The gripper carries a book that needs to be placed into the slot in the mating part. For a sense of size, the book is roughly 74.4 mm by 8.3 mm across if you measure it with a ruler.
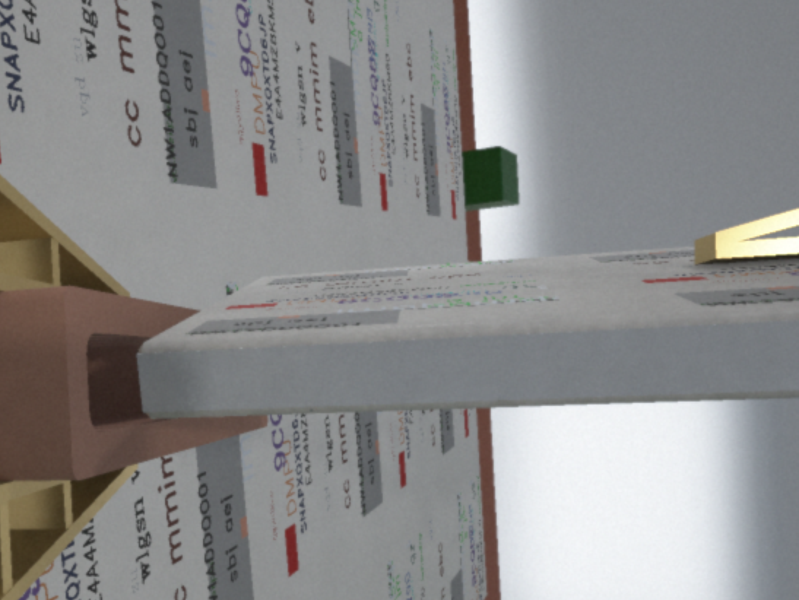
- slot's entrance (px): x=197, y=377
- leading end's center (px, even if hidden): x=218, y=329
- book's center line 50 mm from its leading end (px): x=585, y=308
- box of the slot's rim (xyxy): [85, 331, 261, 433]
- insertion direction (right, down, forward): [-0.96, 0.04, 0.29]
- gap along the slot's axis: 4.4 mm
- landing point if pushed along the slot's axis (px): x=189, y=331
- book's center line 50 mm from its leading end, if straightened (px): x=588, y=306

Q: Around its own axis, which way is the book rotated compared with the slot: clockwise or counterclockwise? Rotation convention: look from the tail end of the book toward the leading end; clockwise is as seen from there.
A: counterclockwise

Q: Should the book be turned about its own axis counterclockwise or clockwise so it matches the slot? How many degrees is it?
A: clockwise, 11°

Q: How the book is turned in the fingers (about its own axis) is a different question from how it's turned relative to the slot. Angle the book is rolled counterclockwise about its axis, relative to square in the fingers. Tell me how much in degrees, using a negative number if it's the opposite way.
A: +11

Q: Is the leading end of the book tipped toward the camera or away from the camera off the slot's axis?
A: toward

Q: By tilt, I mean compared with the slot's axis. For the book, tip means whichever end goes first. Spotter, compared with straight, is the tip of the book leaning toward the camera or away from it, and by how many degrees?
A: Toward the camera, 3°

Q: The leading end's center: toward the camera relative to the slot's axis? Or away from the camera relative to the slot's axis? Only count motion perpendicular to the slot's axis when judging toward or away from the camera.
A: toward
